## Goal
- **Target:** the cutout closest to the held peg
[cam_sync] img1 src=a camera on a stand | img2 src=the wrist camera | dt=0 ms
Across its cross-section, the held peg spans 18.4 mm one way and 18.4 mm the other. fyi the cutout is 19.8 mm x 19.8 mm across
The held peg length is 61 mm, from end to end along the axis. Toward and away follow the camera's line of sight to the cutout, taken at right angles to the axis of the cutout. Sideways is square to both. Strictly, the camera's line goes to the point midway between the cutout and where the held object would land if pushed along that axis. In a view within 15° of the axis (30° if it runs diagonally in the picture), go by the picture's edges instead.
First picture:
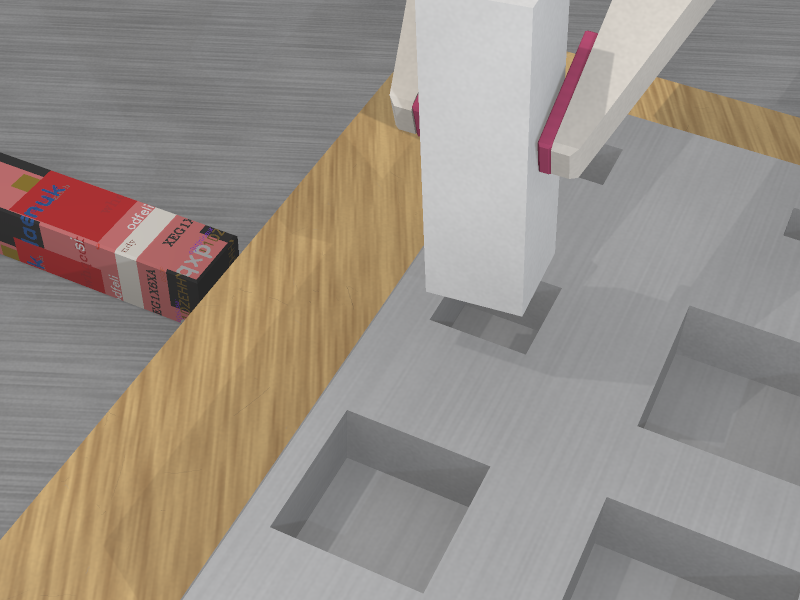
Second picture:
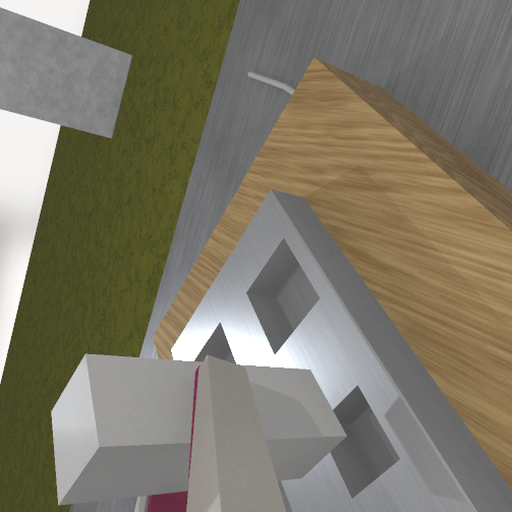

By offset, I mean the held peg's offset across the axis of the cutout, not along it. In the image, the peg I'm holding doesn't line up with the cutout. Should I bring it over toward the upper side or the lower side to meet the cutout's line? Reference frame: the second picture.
lower
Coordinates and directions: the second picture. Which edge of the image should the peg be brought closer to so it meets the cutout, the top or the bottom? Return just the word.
bottom
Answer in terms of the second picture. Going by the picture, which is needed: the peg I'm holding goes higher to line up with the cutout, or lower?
lower
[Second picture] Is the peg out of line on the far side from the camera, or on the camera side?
On the far side from the camera, 2.5 mm.
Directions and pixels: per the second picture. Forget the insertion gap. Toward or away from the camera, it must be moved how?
Toward the camera
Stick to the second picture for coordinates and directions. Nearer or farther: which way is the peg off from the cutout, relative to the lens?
Farther
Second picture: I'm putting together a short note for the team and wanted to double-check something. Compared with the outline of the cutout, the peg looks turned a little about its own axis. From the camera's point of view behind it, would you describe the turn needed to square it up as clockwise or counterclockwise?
Clockwise
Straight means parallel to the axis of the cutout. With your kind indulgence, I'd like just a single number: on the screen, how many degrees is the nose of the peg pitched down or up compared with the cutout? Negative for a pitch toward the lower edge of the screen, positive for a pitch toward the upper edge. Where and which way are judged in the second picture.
-2°
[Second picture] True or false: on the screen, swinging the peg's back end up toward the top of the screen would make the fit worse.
True
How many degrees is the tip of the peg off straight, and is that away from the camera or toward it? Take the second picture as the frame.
5°, away from the camera
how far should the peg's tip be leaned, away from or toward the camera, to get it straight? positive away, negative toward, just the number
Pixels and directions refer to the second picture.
-5°
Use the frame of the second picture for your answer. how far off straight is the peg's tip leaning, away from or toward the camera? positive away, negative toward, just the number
+5°
